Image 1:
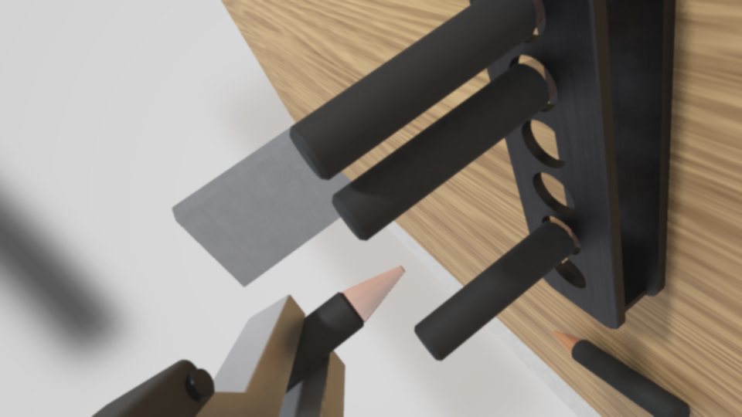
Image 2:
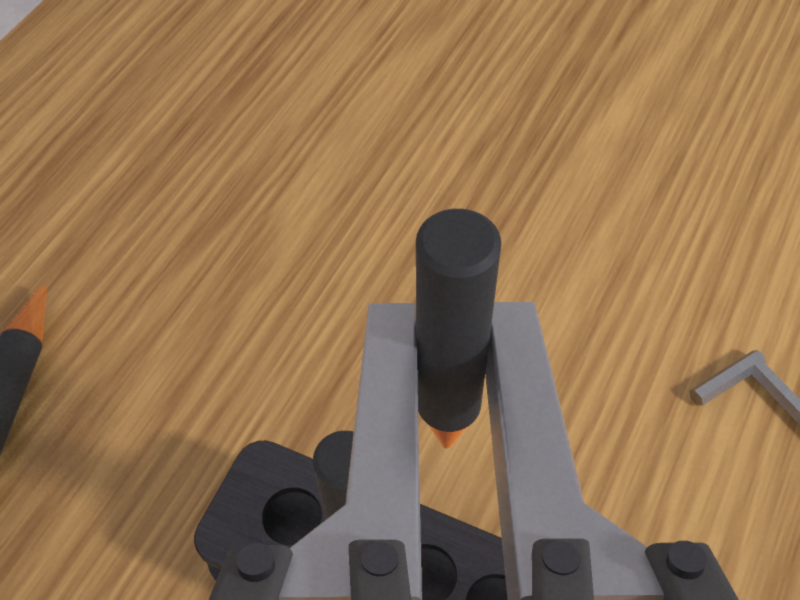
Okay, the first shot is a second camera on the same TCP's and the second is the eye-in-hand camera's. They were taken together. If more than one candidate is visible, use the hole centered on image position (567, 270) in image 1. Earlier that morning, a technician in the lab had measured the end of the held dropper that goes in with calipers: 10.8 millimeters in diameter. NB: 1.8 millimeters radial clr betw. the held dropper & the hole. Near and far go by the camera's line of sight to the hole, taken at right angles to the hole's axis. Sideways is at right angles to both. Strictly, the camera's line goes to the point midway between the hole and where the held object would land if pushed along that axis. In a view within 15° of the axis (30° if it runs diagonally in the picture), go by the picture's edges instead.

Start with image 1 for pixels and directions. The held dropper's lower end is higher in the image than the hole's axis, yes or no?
Yes
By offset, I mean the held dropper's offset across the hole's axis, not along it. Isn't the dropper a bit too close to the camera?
Yes
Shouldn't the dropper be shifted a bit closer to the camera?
No
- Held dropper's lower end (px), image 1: [402, 268]
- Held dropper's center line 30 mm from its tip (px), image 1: [317, 335]
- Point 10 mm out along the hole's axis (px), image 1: [544, 289]
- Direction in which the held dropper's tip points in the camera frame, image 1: [0.79, -0.59, 0.15]
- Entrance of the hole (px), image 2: [291, 515]
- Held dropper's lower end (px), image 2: [446, 443]
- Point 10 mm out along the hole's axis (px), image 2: [287, 500]
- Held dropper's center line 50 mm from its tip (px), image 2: [454, 311]
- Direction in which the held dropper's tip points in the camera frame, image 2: [0.02, 0.54, 0.84]
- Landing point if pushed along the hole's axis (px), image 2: [441, 518]
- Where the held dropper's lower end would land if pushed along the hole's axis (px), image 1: [517, 179]
